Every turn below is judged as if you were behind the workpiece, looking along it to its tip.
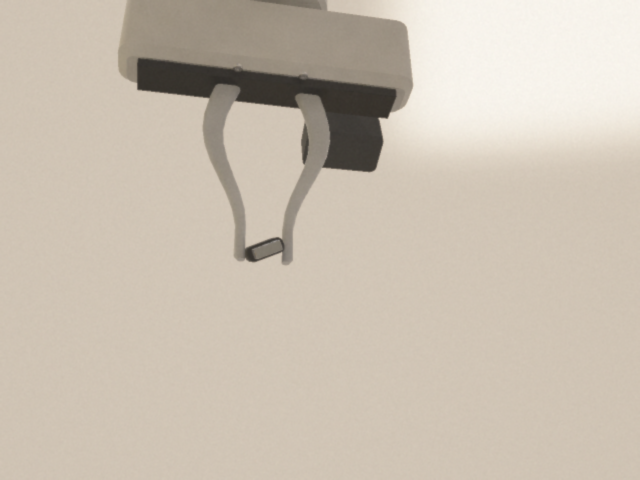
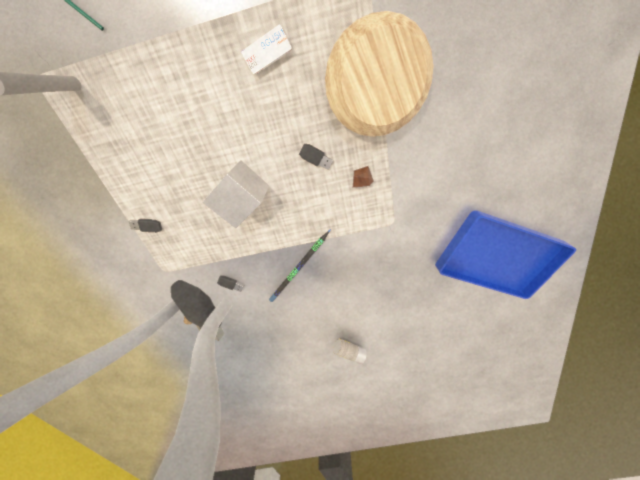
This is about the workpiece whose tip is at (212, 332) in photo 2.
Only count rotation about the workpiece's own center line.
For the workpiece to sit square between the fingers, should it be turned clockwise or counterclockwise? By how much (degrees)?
Counterclockwise, 25°
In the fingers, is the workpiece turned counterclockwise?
No
